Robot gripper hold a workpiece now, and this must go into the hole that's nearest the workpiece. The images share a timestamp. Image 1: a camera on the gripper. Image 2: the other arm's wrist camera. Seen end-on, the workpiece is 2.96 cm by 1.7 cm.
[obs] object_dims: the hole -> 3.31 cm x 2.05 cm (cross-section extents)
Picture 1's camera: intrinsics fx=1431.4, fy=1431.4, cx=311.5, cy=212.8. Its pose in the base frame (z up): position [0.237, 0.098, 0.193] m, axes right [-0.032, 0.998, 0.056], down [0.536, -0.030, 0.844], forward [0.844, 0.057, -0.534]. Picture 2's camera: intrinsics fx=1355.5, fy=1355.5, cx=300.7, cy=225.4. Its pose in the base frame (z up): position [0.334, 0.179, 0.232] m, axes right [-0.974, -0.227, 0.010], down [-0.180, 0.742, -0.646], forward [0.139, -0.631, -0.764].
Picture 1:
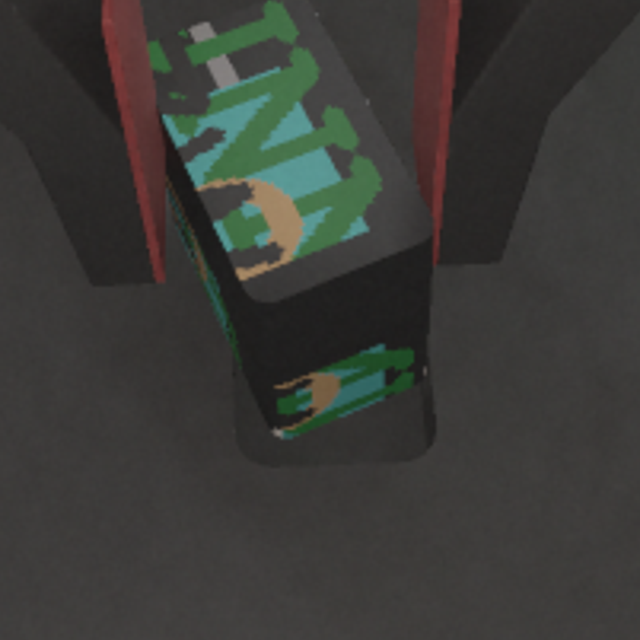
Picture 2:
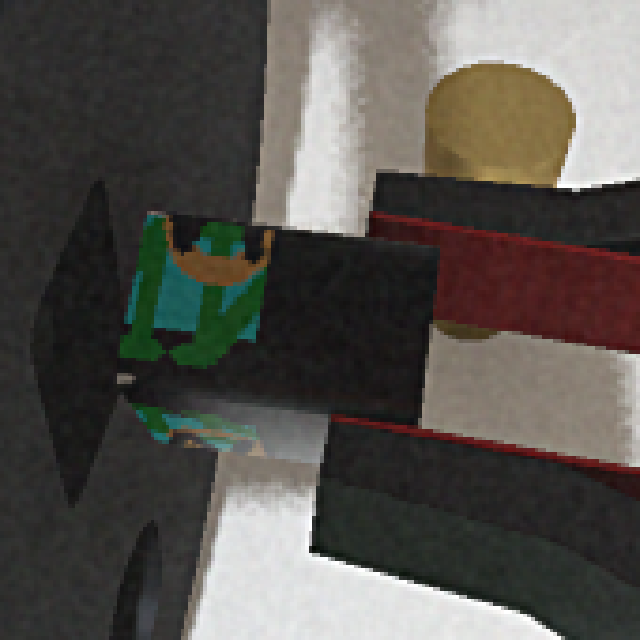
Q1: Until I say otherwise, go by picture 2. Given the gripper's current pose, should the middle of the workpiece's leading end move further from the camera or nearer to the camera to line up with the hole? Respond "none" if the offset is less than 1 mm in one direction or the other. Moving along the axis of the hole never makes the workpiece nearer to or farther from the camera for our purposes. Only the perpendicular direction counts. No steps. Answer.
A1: nearer

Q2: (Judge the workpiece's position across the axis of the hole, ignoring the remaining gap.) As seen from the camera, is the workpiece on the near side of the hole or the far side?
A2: far

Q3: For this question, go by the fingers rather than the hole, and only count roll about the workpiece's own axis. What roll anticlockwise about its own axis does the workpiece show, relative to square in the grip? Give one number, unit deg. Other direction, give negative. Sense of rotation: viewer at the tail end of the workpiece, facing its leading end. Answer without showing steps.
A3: 20

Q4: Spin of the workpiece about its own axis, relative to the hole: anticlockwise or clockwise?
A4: anticlockwise

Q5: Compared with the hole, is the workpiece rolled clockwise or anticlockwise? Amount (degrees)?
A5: anticlockwise, 20°

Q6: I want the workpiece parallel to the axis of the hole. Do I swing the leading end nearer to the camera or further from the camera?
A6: further
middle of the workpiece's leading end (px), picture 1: [296, 290]
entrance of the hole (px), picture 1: [328, 318]
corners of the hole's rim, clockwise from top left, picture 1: [227, 190], [410, 185], [440, 460], [235, 469]
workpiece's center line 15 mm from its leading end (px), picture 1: [287, 212]
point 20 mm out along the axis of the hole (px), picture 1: [337, 218]
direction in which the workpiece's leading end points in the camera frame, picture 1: [0.04, 0.53, 0.84]
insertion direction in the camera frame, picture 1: [-0.03, 0.54, 0.84]
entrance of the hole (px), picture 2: [86, 350]
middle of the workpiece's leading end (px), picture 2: [154, 334]
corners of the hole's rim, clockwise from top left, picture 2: [102, 162], [132, 361], [71, 520], [25, 334]
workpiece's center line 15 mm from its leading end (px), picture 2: [302, 354]
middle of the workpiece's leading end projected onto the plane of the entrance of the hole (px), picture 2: [98, 323]
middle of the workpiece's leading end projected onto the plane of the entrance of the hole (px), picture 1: [294, 318]

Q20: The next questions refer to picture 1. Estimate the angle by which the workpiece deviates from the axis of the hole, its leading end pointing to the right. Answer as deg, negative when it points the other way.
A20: 4

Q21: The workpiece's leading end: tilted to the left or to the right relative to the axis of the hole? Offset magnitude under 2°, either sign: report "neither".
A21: right
